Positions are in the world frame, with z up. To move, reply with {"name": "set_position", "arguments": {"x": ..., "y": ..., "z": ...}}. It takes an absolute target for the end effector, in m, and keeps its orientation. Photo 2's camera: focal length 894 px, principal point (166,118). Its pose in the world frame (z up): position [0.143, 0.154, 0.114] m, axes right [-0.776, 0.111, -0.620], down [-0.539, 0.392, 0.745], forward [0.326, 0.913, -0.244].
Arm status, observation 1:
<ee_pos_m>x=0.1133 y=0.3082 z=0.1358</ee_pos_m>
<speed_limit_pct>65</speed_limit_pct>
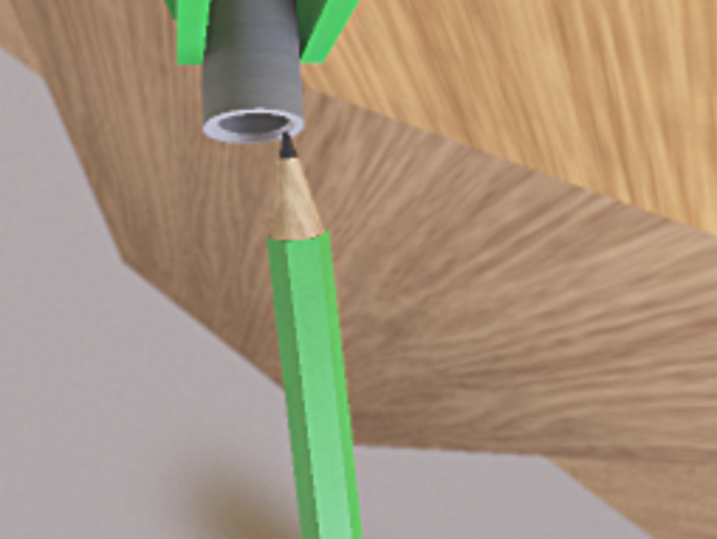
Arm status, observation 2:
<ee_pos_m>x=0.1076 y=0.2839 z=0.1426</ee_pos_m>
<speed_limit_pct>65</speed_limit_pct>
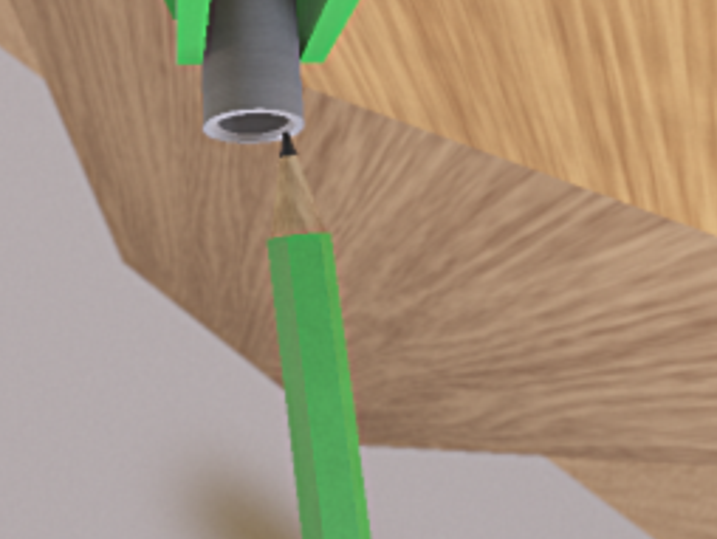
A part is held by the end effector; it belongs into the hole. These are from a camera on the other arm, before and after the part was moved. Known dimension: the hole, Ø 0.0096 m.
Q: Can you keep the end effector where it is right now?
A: {"name": "set_position", "arguments": {"x": 0.1076, "y": 0.2839, "z": 0.1426}}

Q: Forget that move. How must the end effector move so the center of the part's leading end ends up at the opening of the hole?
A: {"name": "set_position", "arguments": {"x": 0.1115, "y": 0.2842, "z": 0.1444}}
